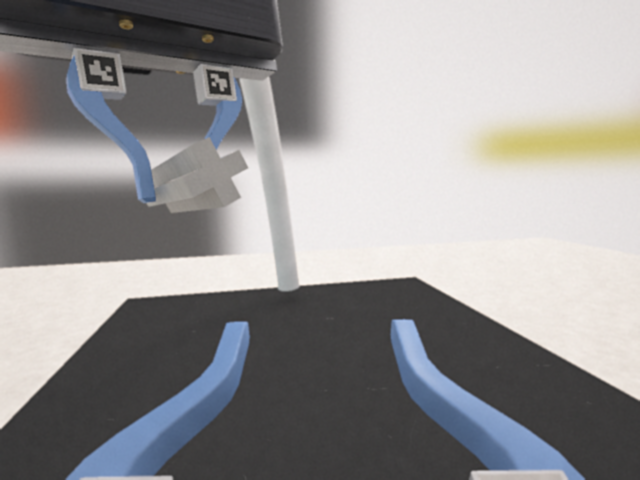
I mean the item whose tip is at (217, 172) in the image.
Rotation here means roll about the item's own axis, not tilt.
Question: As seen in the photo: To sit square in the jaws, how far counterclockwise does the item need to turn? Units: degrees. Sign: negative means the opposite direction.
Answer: -22
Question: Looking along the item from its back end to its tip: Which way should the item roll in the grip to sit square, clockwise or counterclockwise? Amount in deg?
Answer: Counterclockwise, 22 degrees
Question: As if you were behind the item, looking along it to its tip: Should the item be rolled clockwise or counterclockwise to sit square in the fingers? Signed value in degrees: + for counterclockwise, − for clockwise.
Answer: 22
